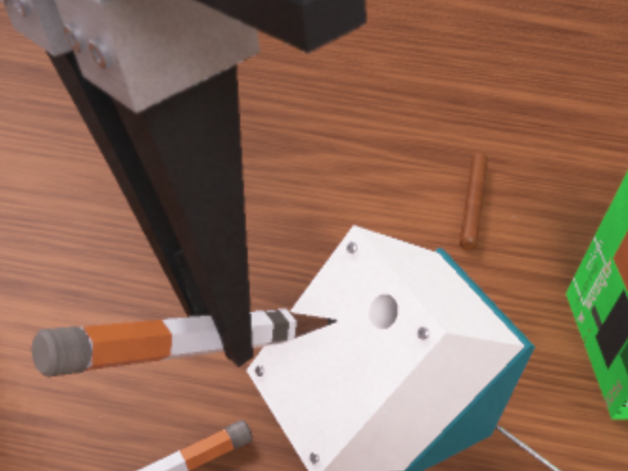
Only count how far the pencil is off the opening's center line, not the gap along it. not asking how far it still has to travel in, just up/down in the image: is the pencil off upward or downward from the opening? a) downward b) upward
a
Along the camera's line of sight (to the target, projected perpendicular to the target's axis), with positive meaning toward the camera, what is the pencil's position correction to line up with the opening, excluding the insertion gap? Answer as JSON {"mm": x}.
{"mm": 2.2}
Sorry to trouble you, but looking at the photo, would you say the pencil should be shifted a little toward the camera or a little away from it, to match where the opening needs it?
toward
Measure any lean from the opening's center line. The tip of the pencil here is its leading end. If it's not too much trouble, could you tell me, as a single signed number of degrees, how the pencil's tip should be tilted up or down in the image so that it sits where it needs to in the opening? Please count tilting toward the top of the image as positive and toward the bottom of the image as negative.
-10°
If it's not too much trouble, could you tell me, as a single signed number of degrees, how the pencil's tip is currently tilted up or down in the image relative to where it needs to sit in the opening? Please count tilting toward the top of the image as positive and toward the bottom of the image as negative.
+10°
